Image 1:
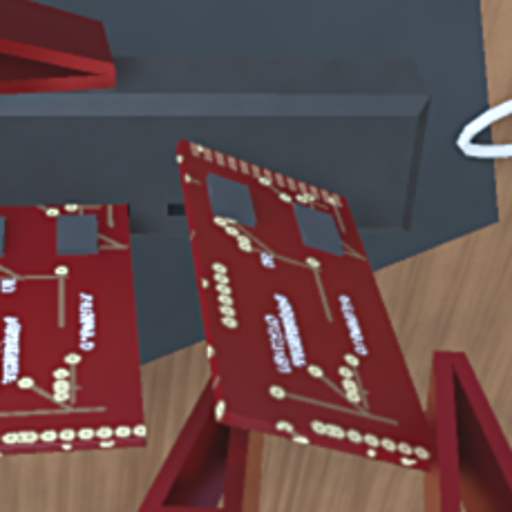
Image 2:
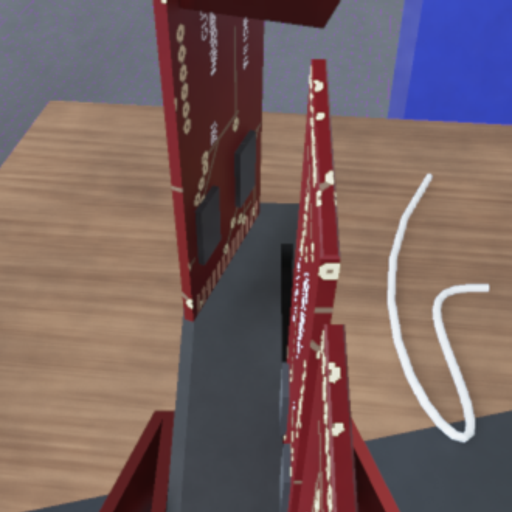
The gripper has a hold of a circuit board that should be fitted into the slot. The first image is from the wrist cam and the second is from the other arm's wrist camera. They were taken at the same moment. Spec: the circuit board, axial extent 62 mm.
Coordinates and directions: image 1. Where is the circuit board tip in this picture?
(263, 172)
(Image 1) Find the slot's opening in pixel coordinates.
(254, 208)
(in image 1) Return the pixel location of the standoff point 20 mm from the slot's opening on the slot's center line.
(271, 275)
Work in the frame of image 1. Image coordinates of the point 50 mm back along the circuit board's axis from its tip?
(318, 378)
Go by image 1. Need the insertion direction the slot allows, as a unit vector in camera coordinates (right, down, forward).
[-0.18, -0.68, 0.71]
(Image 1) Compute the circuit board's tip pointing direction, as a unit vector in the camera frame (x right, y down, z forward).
[-0.18, -0.68, 0.71]
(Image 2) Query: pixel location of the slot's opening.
(287, 299)
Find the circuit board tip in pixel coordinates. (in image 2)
(224, 264)
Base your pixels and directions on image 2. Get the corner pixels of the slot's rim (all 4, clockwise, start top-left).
(280, 243), (293, 243), (295, 362), (281, 362)
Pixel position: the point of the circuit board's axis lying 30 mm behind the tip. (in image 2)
(219, 98)
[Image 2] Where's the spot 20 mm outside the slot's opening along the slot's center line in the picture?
(294, 209)
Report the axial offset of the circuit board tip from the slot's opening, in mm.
8 mm
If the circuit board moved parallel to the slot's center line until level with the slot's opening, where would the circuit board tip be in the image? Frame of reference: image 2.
(225, 299)
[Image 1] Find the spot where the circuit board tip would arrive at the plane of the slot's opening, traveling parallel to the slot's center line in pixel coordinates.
(256, 146)
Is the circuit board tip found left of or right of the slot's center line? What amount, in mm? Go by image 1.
right, 3 mm
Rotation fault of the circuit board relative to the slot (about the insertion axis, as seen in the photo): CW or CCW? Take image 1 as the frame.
CW
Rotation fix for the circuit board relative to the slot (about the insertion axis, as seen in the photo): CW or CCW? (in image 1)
CCW
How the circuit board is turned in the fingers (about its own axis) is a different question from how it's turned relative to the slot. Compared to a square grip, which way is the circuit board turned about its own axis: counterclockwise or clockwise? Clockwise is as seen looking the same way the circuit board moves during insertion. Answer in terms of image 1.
clockwise
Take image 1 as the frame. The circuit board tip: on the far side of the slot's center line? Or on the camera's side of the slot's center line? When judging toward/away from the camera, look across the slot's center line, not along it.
camera's side
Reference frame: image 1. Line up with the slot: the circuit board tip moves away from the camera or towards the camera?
away
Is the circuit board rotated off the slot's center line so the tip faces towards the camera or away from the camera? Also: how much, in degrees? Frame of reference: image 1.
0°
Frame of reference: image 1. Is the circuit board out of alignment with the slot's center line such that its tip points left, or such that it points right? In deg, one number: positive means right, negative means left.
0
